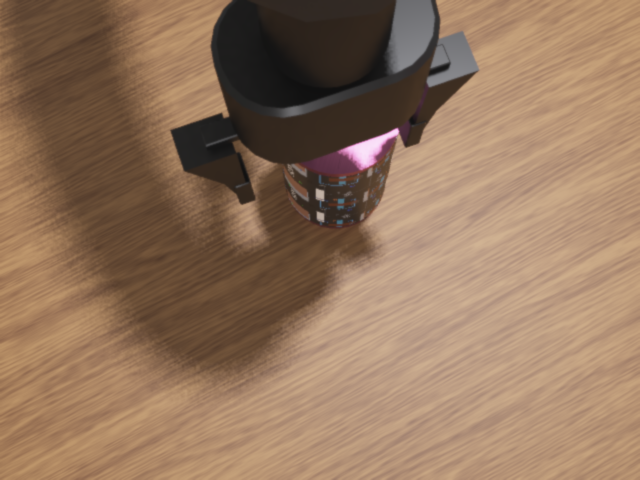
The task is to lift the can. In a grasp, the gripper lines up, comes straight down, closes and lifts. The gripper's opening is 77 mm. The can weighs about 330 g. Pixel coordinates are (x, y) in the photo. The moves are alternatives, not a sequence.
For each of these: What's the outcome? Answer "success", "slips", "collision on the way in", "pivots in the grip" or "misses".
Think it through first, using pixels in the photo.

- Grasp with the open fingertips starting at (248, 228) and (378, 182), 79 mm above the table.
Way in: a finger hits the can at (392, 144).
Answer: collision on the way in

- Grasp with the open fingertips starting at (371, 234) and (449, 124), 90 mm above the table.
Way in: clear.
Between the pads: nothing. They close 9 mm to the side of it.
Answer: misses

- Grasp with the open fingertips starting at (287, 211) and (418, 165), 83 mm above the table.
Way in: clear.
The fingers overlap it by 39 mm from their tips.
They meet a corner or a slope.
That's too steep for friction to hold.
Answer: slips

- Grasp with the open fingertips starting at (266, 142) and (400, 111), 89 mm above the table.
Way in: clear.
The fingers overlap it by 33 mm from their tips.
Width at the pads: 65 mm
Once gripped, the pads press on it head-on.
Weight: about 330 g
Center of mass: (336, 150), 5 mm horizontally from the middle of where it's gripped
The pads can hold that.
Answer: success

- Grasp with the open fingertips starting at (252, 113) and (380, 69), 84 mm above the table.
Way in: clear.
The fingers overlap it by 38 mm from their tips.
They meet a corner or a slope.
That's too steep for friction to hold.
Answer: slips
